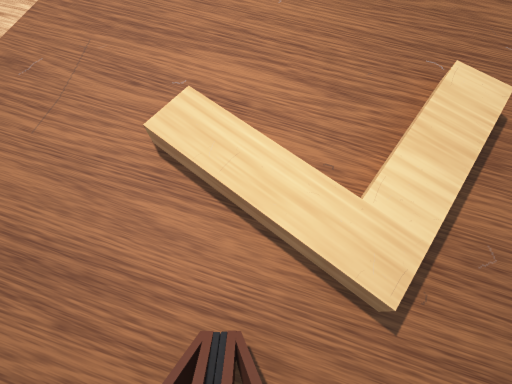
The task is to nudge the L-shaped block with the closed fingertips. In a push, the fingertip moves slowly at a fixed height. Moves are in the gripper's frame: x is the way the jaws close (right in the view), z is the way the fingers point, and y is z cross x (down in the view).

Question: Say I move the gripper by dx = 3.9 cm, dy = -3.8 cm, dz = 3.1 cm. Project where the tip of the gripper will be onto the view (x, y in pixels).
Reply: [322, 203]

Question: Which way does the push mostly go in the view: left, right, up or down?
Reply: up

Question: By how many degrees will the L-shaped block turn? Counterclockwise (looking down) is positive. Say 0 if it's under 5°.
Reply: 0

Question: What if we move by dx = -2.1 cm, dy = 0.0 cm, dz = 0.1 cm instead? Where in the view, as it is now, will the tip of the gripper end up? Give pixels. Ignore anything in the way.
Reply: [158, 337]
